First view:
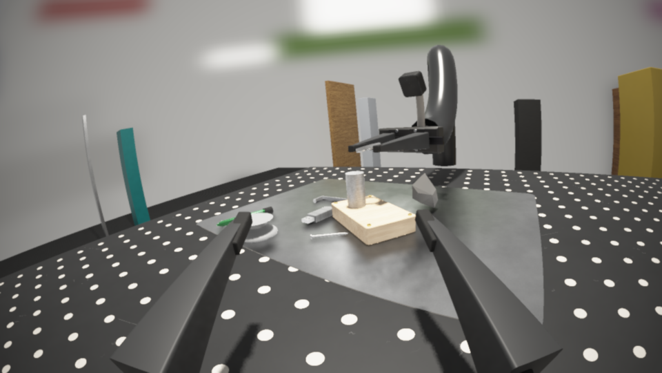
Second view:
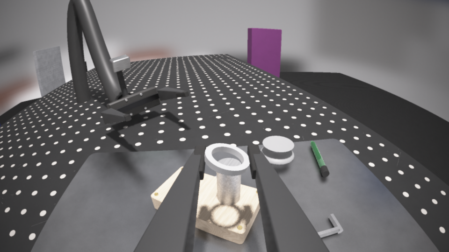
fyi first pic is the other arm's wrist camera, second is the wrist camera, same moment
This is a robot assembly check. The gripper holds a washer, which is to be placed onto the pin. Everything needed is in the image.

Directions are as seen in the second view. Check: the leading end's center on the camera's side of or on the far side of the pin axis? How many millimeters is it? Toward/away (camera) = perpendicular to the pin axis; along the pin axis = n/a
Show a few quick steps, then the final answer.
The second view: leading end at (226, 161), pin at (228, 165)
The first view: leading end at (368, 149), pin at (354, 172)
Let g be the gap along the axis, d the offset away from the second view's camera, and s the offset to the right in the second view
s ≈ -2.1 mm
In the second view it looks 2.8 mm out along the axis: 0.8 g + 0.6 d = 2.8
In the first view it looks 28.4 mm out along the axis: 0.98 g - 0.14 d + 0.12 s = 28.4
Solving: g = 25.1 mm, d = -28.8 mm
Answer: camera's side, 28.8 mm

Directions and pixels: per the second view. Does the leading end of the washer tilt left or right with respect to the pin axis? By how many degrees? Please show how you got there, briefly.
Leading end at (226, 161)
10 mm back along its center line: (229, 149)
If it were straight, that would be at (226, 149)
The difference has a component of 3.5 px right
At about 1.44 px/mm, that's 3.5 / 1.44 = 2.4 mm
Its upper end leans asin(2.4 / 10) = 14° that way, so its leading end points left
Answer: left, 14°
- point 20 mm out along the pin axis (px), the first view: (353, 156)
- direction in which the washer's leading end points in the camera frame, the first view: [0.27, 0.96, 0.05]
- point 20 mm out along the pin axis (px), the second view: (228, 146)
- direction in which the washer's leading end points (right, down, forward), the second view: [-0.23, 0.88, 0.42]
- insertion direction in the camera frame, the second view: [0.01, 0.90, 0.44]
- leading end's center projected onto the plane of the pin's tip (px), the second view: (226, 186)
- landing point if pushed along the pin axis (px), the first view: (370, 168)
